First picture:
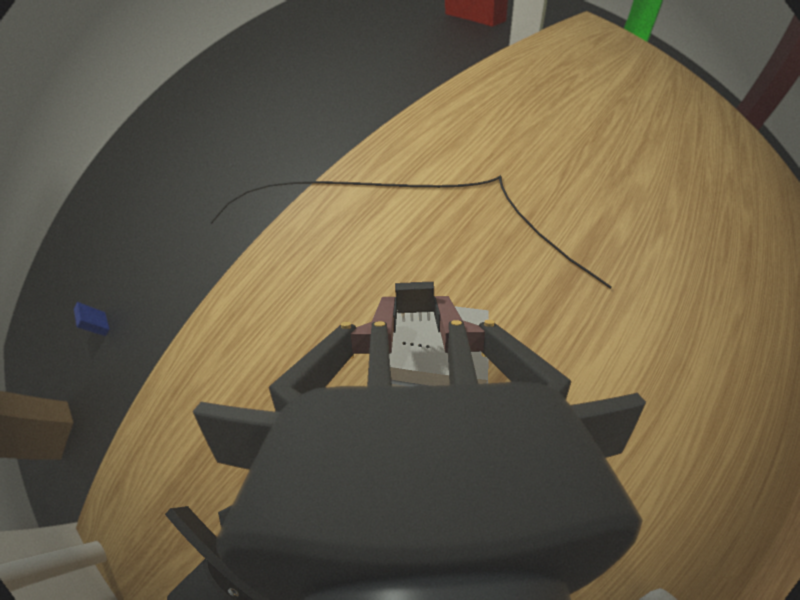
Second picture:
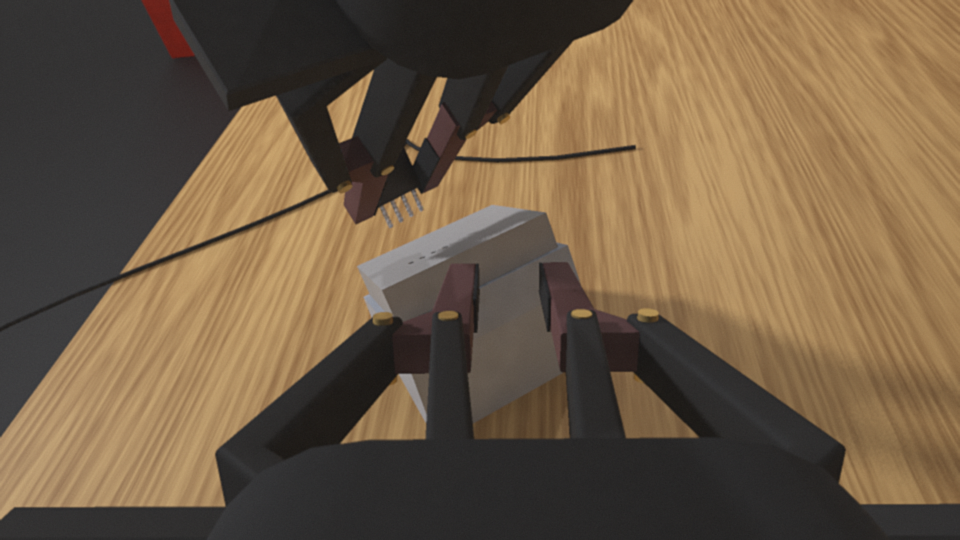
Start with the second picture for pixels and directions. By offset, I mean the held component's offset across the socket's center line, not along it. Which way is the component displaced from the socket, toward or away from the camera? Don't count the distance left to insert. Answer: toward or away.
away
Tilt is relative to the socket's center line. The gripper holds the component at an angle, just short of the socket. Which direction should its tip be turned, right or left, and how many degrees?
Left, 2 degrees
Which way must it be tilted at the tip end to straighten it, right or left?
left
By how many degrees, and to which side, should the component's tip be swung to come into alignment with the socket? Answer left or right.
2 degrees, left
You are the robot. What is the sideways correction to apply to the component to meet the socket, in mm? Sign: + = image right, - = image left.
+3 mm
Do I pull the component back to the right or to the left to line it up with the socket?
right
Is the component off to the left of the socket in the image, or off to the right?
It's off to the left.
